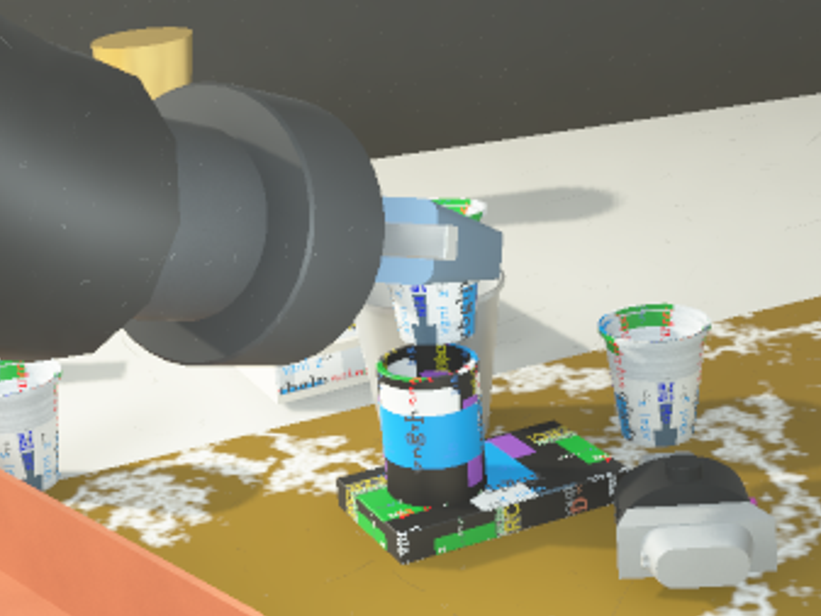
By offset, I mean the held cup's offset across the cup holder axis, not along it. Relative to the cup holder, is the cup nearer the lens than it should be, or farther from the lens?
Farther

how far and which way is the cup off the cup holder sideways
4 mm right

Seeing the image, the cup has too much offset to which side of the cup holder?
The right

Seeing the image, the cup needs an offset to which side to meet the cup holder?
The left

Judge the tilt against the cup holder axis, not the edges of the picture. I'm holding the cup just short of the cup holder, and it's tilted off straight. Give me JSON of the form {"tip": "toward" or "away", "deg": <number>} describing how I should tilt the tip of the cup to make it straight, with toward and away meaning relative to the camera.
{"tip": "away", "deg": 5}

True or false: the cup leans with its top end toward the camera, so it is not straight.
False

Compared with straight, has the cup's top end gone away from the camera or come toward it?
Away
